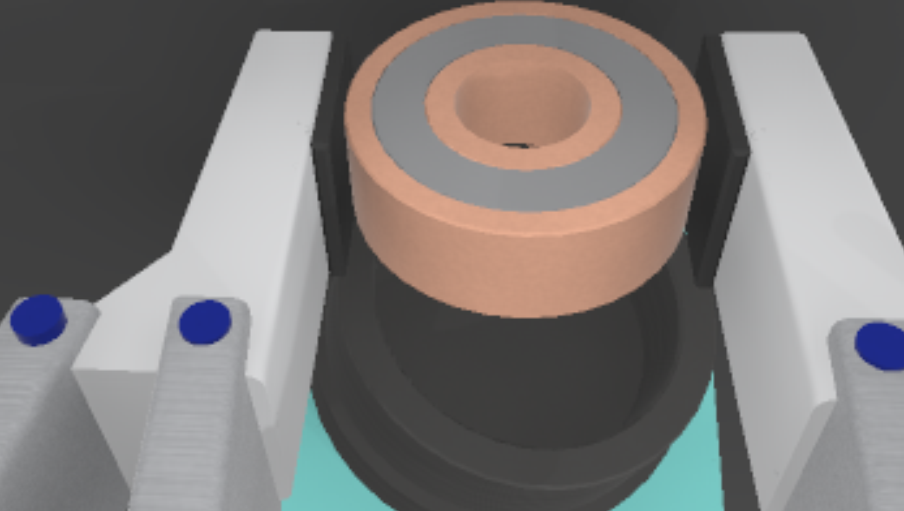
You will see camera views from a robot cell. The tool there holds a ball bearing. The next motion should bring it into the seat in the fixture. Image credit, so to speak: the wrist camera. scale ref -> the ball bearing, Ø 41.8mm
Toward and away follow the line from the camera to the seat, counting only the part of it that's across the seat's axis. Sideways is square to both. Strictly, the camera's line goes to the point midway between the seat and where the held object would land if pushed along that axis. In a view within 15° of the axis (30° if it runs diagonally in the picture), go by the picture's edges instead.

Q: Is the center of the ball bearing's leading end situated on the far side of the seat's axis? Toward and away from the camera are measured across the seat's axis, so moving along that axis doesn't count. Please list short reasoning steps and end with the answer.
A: Leading end at [517, 185], seat at [529, 290]
Gap along the axis ≈ 13.4 mm
Pushed straight in, it lands at [492, 235]
Its miss has a component of 29.0 px to the far side
Scale that way ≈ 6.29 px/mm
Offset = 29.0 / 6.29 = 4.6 mm
Answer: yes
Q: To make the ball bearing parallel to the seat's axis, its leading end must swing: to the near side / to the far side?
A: far side
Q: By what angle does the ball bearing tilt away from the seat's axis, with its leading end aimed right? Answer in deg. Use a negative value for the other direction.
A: +17
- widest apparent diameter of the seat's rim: 318 px
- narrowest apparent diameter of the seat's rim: 271 px
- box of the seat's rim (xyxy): [375, 158, 680, 445]
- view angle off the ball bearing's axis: 45°
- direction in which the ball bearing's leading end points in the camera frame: [0.06, 0.71, 0.70]
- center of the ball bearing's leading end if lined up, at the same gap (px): [559, 244]
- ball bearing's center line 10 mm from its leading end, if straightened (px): [539, 142]
